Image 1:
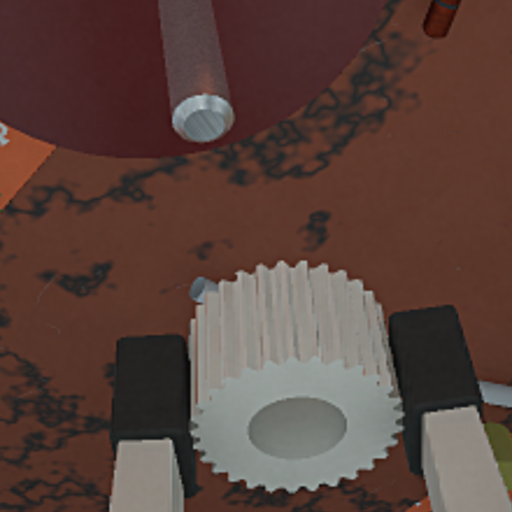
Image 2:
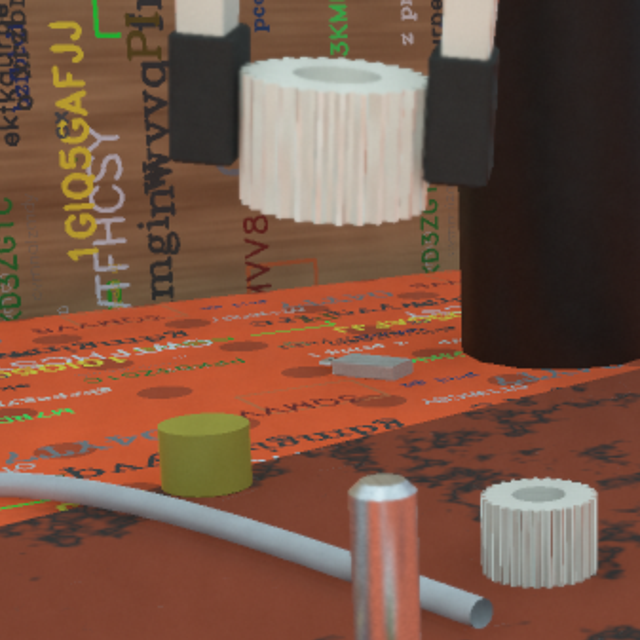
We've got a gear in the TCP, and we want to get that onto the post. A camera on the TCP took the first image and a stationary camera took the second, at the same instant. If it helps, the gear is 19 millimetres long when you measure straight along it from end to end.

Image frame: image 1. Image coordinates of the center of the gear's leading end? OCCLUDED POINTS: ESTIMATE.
(287,333)
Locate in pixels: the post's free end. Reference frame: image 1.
(204,125)
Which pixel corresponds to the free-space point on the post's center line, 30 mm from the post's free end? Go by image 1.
(225,251)
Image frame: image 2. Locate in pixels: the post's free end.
(382,480)
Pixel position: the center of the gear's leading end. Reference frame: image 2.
(333,200)
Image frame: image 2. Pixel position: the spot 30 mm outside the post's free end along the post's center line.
(375,284)
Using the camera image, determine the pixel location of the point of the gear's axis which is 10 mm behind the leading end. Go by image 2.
(335,134)
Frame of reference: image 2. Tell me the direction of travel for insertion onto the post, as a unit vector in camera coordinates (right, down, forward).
[0.00, 0.96, 0.27]
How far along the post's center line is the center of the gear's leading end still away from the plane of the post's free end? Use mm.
41.4 mm
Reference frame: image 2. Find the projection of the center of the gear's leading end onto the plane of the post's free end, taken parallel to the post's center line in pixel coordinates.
(344,467)
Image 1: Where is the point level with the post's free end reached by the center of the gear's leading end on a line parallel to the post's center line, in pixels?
(247,151)
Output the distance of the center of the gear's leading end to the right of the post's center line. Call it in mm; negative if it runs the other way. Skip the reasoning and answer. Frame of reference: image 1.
6.3
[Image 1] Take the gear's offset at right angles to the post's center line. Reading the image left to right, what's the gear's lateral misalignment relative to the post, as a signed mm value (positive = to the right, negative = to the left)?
+6.3 mm
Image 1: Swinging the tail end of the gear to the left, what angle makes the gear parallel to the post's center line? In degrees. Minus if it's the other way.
-5
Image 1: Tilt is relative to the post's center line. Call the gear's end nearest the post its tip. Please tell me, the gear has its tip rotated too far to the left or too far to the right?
Too far to the right.
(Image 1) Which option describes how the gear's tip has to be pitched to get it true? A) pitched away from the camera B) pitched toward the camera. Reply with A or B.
B
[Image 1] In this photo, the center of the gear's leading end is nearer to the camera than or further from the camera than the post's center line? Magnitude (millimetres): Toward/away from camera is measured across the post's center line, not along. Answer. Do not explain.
7.5 mm further
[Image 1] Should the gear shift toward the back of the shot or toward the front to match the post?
Toward the front
